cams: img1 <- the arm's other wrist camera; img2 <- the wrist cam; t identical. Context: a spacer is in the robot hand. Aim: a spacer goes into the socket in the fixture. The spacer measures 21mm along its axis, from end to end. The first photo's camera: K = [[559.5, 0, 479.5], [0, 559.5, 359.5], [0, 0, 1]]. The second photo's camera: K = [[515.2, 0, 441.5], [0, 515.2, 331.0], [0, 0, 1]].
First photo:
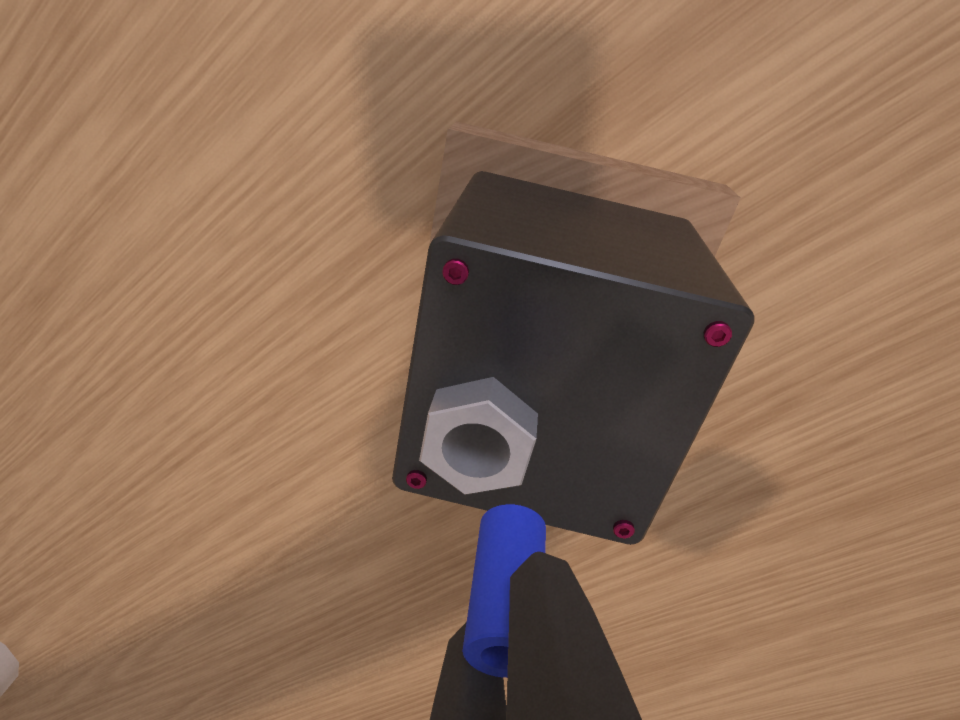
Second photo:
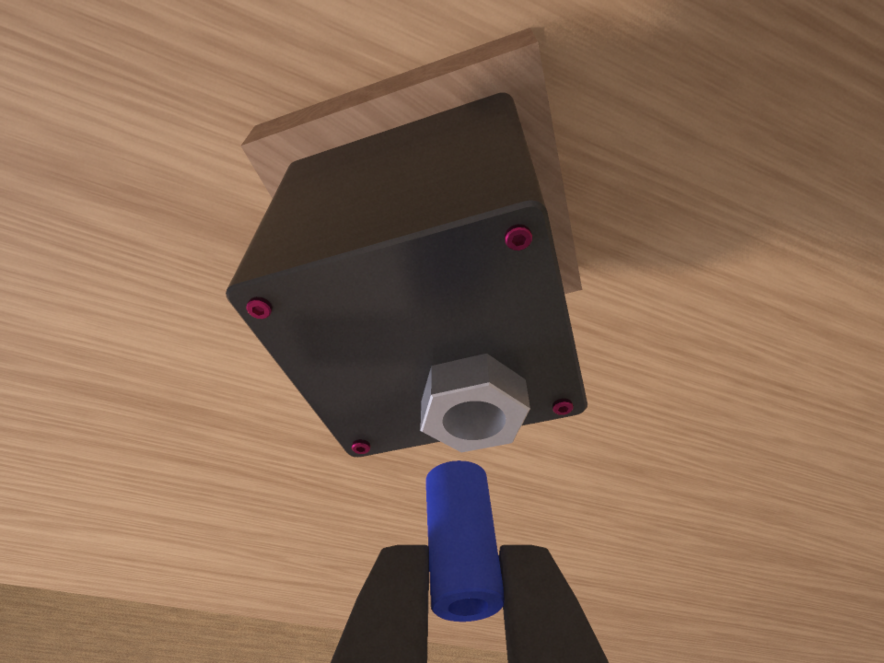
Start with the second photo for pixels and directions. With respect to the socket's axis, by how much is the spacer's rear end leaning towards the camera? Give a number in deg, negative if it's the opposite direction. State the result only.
3
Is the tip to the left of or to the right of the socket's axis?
left
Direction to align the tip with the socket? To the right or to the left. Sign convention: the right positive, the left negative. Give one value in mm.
4
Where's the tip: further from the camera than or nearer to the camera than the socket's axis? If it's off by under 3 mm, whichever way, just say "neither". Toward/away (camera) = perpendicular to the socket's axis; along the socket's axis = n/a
nearer
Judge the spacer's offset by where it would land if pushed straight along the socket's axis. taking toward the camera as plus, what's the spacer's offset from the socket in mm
+7 mm
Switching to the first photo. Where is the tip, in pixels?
(512, 527)
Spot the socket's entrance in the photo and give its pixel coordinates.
(475, 451)
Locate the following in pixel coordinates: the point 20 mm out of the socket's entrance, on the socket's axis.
(459, 532)
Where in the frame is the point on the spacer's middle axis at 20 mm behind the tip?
(503, 651)
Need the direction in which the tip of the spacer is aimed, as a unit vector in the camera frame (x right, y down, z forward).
[0.11, -0.56, 0.82]
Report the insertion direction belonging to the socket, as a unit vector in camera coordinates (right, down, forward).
[0.12, -0.50, 0.86]
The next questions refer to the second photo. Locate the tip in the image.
(456, 479)
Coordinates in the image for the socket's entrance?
(474, 421)
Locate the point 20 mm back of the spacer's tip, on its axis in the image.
(467, 600)
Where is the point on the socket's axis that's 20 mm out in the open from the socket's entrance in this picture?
(479, 511)
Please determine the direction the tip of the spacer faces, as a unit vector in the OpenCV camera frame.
[-0.06, -0.64, 0.77]
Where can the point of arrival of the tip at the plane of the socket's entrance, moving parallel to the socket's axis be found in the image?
(454, 398)
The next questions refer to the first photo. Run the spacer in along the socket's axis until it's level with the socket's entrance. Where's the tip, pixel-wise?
(520, 454)
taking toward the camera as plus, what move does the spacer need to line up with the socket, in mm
-1 mm
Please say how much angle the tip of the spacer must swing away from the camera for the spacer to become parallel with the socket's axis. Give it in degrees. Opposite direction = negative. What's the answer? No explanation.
4
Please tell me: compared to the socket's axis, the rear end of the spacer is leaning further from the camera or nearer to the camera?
further
